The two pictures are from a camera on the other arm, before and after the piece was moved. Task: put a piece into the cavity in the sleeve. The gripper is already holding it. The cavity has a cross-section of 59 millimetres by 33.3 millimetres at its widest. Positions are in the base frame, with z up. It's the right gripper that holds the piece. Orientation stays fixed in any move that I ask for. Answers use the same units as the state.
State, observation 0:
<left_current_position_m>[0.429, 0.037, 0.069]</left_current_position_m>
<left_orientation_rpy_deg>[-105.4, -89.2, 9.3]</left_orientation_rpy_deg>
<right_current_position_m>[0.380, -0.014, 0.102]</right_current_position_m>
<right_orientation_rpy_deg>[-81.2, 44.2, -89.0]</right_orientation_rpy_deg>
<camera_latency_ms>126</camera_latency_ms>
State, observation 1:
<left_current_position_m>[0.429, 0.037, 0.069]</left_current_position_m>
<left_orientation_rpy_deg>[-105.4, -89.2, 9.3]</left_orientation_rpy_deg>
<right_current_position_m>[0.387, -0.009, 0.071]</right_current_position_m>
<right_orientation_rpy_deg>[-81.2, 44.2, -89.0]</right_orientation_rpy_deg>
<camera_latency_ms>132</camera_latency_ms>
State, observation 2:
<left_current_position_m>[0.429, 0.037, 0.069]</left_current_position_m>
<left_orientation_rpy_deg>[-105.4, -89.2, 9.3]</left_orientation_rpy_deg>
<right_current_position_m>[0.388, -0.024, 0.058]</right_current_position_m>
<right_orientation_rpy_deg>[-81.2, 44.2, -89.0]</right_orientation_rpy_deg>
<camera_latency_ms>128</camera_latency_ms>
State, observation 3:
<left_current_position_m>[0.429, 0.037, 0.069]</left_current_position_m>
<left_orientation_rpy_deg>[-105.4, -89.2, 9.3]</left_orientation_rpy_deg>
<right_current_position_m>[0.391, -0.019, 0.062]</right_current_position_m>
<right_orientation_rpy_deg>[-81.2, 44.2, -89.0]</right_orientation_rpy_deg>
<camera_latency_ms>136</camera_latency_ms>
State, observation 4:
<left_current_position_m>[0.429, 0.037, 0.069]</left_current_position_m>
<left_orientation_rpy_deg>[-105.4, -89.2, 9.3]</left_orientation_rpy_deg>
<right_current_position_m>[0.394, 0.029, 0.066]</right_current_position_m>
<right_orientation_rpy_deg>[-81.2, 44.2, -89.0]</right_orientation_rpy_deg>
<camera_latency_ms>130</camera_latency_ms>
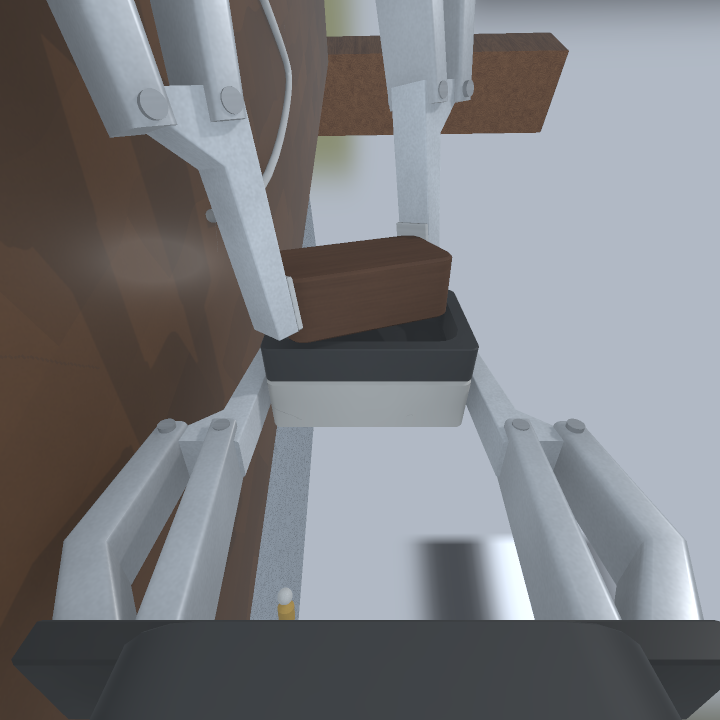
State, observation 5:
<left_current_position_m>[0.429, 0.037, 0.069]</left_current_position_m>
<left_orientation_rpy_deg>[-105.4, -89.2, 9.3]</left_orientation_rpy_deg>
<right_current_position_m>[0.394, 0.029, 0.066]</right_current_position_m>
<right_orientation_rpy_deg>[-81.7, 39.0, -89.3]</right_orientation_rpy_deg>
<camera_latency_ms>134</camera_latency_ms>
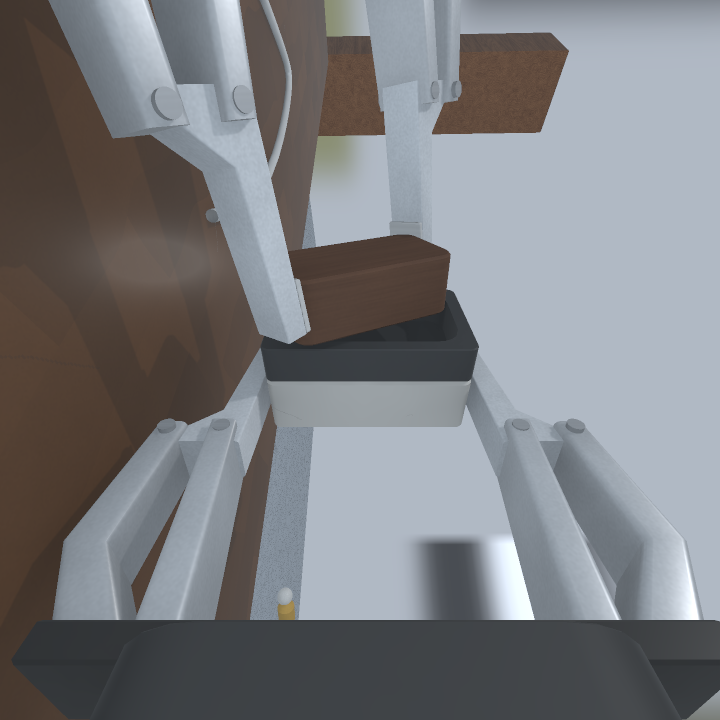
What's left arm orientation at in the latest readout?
[-105.4, -89.2, 9.3]
